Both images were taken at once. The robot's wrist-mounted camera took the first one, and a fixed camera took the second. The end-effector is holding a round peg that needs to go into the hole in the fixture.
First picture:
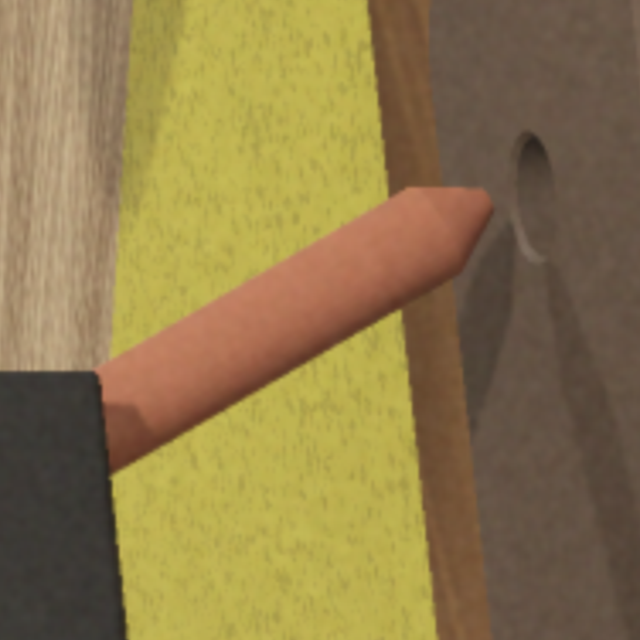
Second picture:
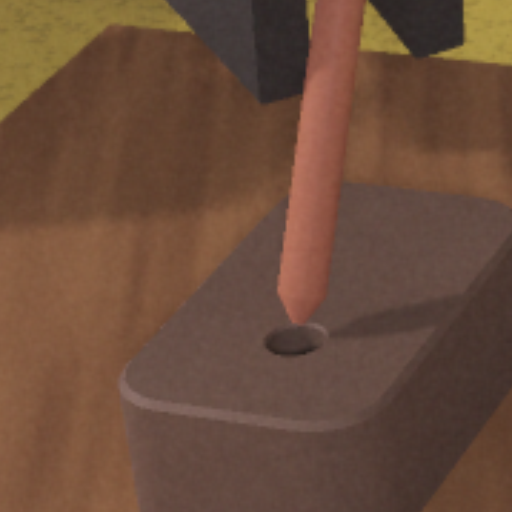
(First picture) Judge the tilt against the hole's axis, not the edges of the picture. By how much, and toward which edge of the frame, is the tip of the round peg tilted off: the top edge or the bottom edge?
23° toward the top edge
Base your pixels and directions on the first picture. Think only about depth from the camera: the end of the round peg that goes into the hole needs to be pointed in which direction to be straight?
Away from the camera
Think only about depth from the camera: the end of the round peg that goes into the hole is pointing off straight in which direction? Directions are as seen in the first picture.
Toward the camera
